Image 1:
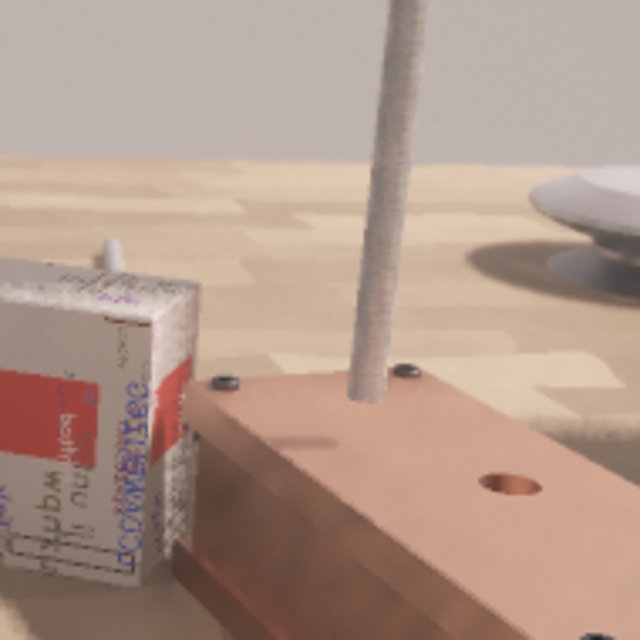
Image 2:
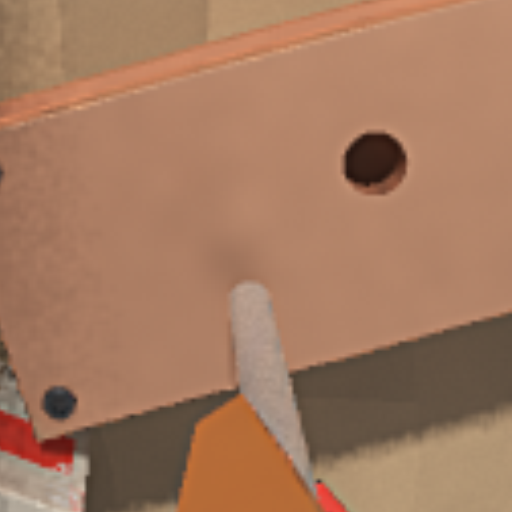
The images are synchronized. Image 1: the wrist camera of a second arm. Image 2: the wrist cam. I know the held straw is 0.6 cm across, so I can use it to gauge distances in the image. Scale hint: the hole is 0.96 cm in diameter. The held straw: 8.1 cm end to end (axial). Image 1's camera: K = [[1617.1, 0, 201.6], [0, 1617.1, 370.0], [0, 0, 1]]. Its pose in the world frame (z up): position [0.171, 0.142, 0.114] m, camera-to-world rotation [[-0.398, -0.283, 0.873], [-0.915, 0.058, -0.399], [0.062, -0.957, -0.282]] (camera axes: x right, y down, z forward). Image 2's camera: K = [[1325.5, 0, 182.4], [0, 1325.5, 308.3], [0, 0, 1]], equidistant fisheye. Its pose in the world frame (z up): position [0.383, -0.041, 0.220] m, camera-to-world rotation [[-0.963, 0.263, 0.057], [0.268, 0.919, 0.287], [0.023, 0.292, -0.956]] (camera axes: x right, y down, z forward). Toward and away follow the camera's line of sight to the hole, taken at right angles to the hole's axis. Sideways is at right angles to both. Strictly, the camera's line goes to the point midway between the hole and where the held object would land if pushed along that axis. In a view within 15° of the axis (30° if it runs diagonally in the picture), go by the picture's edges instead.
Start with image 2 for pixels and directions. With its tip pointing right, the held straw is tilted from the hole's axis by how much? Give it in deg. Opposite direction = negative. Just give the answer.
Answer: 0

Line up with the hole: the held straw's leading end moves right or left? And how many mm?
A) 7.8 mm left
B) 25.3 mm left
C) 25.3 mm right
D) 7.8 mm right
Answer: C

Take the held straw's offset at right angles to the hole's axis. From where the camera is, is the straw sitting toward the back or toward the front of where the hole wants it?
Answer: back
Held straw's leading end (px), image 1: (365, 398)
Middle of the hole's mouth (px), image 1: (509, 484)
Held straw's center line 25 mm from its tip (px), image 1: (382, 244)
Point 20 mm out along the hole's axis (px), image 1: (525, 357)
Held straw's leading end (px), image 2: (249, 302)
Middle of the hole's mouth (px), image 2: (375, 164)
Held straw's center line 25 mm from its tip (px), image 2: (259, 355)
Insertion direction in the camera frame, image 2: [-0.02, -0.29, 0.96]
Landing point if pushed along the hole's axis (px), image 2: (245, 287)
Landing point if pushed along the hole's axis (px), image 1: (360, 441)

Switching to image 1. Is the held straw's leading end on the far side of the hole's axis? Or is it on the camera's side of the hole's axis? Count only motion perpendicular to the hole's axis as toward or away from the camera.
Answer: Far side

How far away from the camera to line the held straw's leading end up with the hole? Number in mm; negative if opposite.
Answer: -12.2
